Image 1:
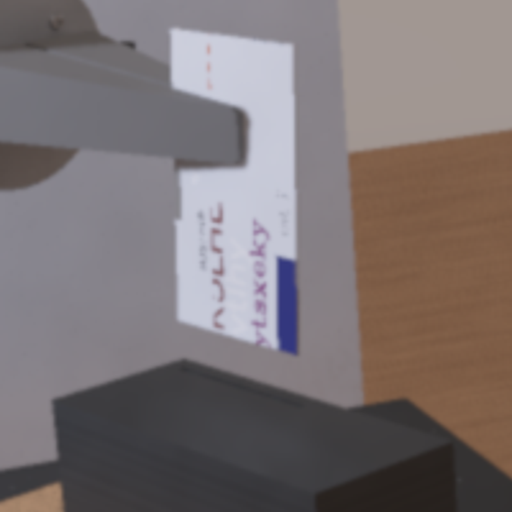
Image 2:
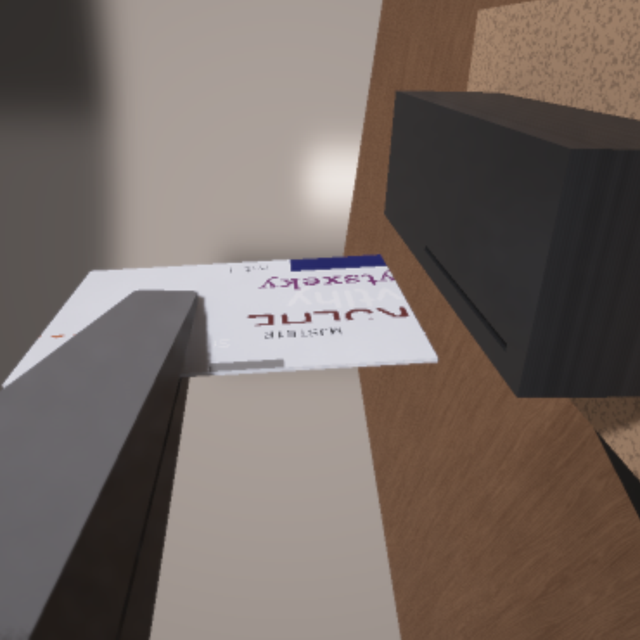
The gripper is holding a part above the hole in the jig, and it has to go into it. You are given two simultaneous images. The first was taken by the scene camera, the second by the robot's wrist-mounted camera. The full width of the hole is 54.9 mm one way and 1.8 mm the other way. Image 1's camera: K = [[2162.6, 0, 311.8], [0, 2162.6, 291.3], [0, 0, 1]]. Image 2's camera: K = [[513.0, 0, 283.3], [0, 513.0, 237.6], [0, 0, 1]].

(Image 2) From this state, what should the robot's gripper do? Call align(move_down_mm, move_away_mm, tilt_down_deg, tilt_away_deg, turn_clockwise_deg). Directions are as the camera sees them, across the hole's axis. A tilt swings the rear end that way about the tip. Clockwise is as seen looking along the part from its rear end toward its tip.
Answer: align(-2.4, 0.8, -3, -2, 0)
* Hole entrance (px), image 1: (239, 386)
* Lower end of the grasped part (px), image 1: (237, 337)
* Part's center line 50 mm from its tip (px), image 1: (233, 165)
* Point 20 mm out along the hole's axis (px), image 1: (234, 319)
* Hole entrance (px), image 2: (457, 288)
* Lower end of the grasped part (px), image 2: (404, 297)
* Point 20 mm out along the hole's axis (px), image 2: (378, 287)
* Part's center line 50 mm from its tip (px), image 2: (202, 309)
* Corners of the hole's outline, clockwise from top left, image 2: (426, 245), (505, 342), (504, 350), (425, 251)
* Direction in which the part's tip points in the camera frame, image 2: [1.00, -0.06, 0.01]
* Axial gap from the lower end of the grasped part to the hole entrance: 14 mm
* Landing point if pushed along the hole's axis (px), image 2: (459, 297)
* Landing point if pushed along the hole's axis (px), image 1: (240, 383)

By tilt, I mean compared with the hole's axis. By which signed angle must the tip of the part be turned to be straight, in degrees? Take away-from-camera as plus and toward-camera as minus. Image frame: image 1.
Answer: +2°

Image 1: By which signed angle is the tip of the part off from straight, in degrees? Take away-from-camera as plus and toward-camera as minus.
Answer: -2°
